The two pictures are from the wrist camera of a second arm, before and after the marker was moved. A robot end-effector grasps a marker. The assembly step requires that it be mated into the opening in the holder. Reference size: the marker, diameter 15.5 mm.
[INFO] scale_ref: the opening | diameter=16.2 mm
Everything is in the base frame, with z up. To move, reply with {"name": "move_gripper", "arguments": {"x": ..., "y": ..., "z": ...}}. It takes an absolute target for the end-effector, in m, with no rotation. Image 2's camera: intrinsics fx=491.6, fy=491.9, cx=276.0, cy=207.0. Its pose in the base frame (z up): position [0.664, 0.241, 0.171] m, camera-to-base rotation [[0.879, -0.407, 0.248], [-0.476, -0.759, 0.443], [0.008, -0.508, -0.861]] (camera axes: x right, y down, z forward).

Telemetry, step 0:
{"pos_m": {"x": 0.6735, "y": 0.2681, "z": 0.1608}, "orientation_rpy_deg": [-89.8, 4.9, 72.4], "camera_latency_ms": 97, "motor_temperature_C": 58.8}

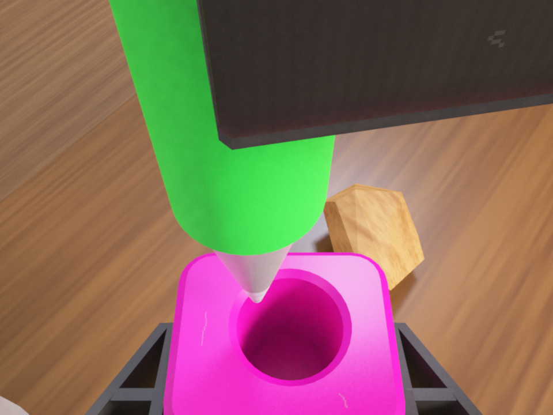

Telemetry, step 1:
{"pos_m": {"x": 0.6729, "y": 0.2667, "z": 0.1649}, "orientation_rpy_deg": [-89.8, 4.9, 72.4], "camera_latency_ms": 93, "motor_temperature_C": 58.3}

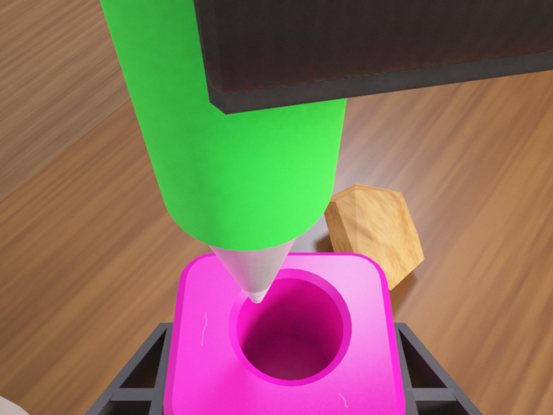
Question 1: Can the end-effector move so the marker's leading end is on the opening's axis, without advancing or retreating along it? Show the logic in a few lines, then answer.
Now at {"x": 0.6729, "y": 0.2667, "z": 0.1649}
Move by {"x": 0.0042, "y": -0.0020, "z": 0.0000}
x: 0.6729 + 0.0042 = 0.6771
y: 0.2667 - 0.0020 = 0.2647
z: 0.1649 + 0.0000 = 0.1649
Final answer: {"name": "move_gripper", "arguments": {"x": 0.6771, "y": 0.2647, "z": 0.1649}}
